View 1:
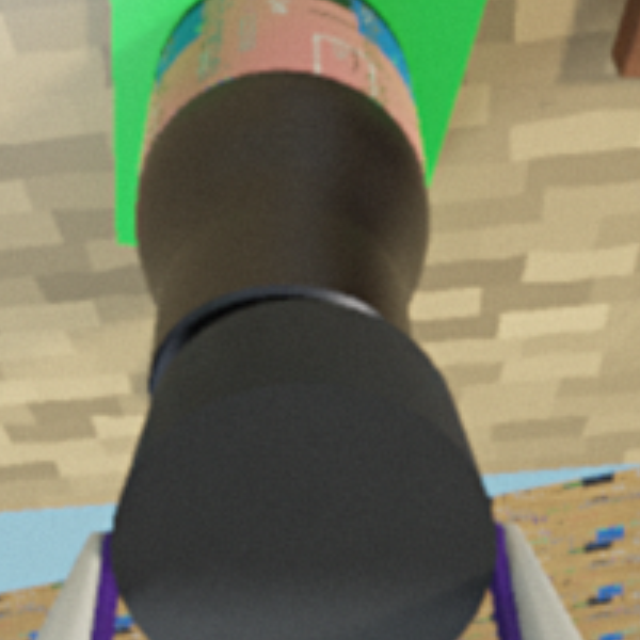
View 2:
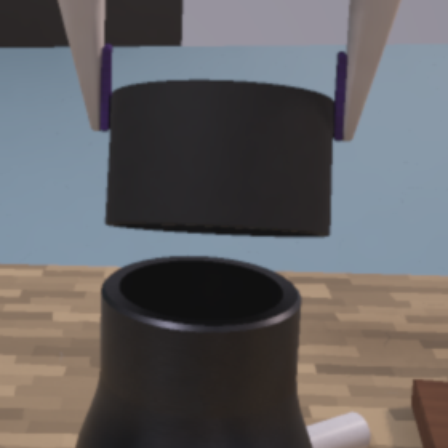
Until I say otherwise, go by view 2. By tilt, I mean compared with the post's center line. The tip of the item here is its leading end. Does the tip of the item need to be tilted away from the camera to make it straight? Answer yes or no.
yes
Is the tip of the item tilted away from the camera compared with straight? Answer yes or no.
no
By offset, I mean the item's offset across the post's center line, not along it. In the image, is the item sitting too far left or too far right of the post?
Right
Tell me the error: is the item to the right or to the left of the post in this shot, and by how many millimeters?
To the right, 2.8 millimeters
